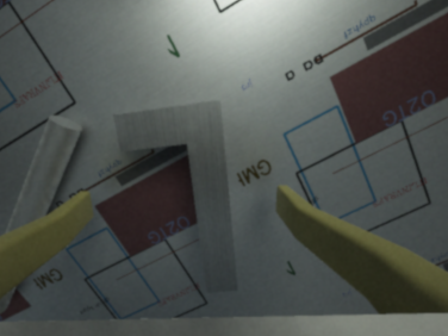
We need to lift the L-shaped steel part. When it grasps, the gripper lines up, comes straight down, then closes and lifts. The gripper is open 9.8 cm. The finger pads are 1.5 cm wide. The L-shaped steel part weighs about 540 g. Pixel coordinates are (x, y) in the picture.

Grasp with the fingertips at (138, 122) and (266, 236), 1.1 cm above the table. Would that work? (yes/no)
no
